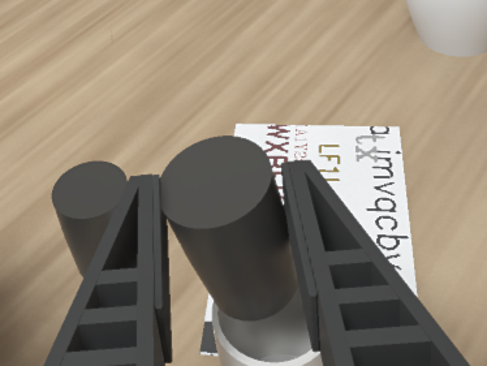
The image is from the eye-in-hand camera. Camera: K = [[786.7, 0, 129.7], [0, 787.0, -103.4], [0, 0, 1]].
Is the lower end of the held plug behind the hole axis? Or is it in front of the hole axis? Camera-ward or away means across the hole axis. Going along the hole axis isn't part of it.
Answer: Behind
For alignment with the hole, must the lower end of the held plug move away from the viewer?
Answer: No
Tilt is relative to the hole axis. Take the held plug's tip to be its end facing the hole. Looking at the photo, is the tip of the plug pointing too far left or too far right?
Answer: It's pointing too far right.
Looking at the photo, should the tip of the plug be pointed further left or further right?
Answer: It should be pointed further left.
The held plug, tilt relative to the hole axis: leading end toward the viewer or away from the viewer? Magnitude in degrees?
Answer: Away, 1.1°
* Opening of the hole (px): [271, 311]
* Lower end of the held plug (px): [254, 278]
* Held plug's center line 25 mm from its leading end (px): [217, 188]
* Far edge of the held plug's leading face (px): [248, 241]
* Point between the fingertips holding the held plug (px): [222, 194]
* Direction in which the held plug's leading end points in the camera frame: [0.33, 0.86, 0.39]
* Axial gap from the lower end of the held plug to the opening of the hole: 6 mm
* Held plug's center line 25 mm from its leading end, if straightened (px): [239, 182]
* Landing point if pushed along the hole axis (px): [257, 301]
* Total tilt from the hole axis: 9.7°
